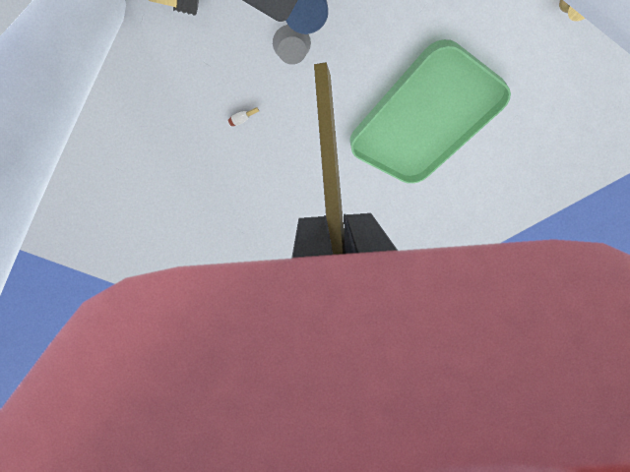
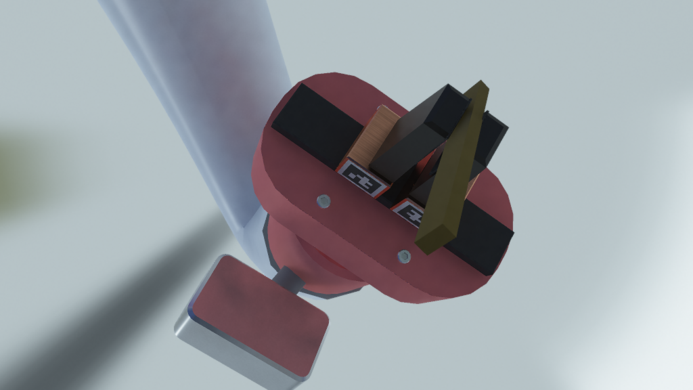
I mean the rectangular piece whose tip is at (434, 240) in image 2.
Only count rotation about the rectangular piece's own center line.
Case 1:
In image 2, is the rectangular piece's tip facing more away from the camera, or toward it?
Toward

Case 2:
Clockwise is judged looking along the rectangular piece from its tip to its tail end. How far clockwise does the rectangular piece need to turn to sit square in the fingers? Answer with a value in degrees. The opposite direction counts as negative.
-11

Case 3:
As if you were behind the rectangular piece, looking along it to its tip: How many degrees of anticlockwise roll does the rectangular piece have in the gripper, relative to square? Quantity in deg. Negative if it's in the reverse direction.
11

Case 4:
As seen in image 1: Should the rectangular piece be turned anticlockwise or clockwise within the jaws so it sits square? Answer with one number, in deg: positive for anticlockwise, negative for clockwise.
-11
